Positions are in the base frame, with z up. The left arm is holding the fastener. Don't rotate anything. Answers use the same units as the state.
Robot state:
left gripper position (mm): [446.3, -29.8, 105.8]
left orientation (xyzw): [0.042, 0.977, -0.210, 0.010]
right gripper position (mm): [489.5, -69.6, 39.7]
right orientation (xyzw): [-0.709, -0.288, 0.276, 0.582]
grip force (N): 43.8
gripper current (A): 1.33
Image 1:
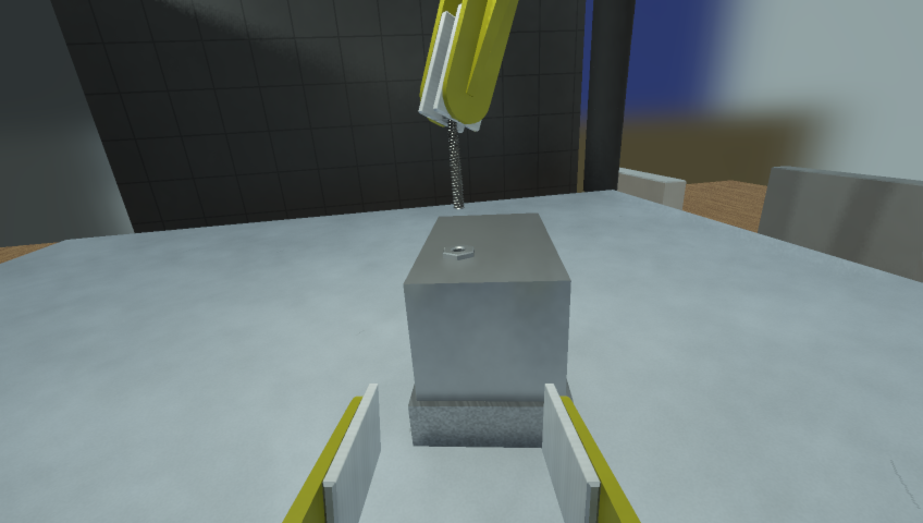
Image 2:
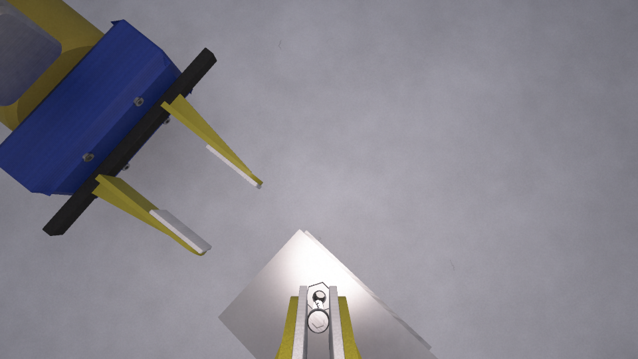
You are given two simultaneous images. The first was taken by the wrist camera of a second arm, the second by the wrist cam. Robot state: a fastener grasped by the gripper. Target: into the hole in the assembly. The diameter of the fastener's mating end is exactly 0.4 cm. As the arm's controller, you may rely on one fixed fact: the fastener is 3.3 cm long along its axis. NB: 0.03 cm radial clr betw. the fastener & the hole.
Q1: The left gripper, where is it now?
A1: [446.3, -29.8, 105.8]
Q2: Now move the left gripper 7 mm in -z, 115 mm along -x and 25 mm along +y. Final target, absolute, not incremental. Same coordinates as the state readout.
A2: [331.3, -4.8, 98.8]
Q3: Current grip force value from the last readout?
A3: 43.8 N
